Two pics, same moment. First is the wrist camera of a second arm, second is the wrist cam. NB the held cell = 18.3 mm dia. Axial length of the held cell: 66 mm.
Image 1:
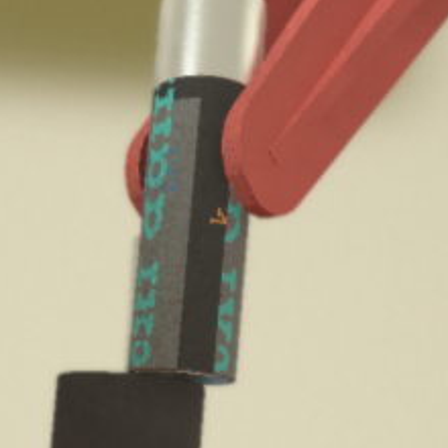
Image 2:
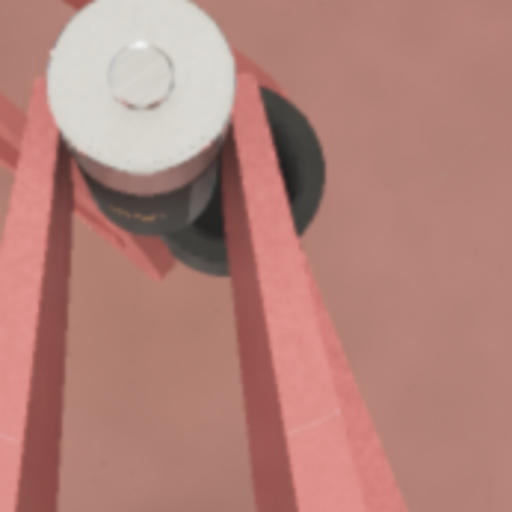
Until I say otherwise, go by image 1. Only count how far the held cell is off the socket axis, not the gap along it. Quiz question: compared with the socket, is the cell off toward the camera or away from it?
Toward it
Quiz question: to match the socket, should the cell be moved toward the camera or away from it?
Away from it
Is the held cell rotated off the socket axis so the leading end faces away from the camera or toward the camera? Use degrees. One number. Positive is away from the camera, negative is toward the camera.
-1
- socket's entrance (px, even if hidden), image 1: (131,381)
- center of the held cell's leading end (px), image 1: (181,379)
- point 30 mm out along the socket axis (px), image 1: (146,215)
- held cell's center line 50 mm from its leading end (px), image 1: (206,91)
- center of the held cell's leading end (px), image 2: (151,171)
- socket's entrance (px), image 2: (233,171)
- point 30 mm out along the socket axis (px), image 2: (242,135)
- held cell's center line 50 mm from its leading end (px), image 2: (144,107)
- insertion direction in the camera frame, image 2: [0.01, 0.23, 0.97]
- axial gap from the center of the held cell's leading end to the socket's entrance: 0.0 cm
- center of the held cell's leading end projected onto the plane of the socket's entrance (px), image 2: (151,172)
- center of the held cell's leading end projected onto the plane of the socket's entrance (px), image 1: (181,380)
